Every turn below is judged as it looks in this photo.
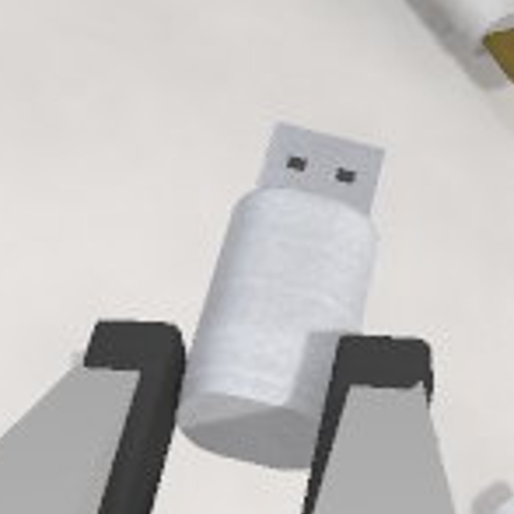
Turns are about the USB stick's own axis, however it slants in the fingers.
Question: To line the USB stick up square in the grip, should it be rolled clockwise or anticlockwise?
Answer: Anticlockwise
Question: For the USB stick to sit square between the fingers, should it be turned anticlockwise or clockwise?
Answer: Anticlockwise
